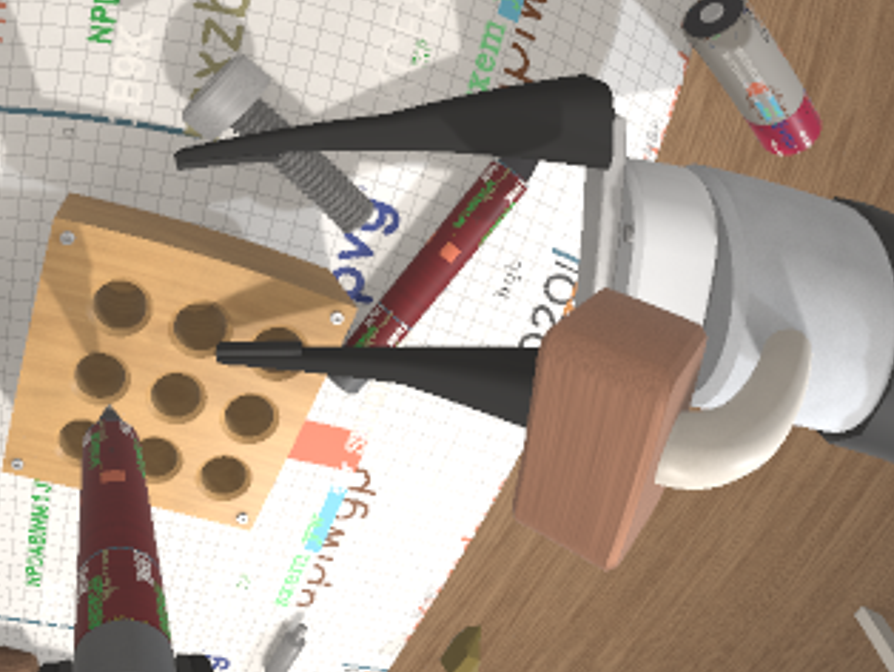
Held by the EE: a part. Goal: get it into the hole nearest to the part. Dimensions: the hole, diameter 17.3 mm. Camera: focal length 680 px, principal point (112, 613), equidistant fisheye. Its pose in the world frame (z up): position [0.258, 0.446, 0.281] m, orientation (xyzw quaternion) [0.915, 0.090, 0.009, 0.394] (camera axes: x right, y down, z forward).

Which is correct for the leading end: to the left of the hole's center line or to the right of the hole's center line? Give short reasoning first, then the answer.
Leading end at (109, 406), hole at (99, 378)
Gap along the axis ≈ 8.4 mm
Pushed straight in, it lands at (110, 395)
Its miss has a component of 13.5 px right
Scale that way ≈ 2.96 px/mm
Offset = 13.5 / 2.96 = 4.6 mm
Final answer: Right

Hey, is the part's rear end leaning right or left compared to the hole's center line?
Right

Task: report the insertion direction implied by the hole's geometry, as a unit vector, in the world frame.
[0.00, 0.00, -1.00]

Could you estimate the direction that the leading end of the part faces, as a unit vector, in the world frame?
[-0.04, -0.21, -0.98]

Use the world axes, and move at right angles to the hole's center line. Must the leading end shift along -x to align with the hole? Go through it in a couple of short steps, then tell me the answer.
Move right ≈ -4.5 mm, along [1.00, 0.04, 0.00]
Move to the far side ≈ -5.9 mm, along [0.04, -1.00, 0.00]
x: -4.5 × 1.0 + -5.9 × 0.04 = -4.7 mm
Final answer: Yes

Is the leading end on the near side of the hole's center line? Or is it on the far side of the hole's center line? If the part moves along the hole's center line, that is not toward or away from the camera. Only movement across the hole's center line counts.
Far side

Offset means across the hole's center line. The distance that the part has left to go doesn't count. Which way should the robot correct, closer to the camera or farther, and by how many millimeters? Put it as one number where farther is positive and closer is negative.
-5.9 mm

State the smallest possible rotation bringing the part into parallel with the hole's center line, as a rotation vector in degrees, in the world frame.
[12, -2, 0]

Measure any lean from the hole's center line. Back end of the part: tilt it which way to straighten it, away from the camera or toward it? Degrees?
Away from the camera, 12°
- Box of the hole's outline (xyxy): [73, 355, 124, 400]
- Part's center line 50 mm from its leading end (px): (112, 463)
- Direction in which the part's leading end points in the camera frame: [-0.02, -0.57, 0.82]
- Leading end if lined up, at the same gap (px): (97, 389)
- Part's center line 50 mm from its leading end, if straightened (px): (98, 495)
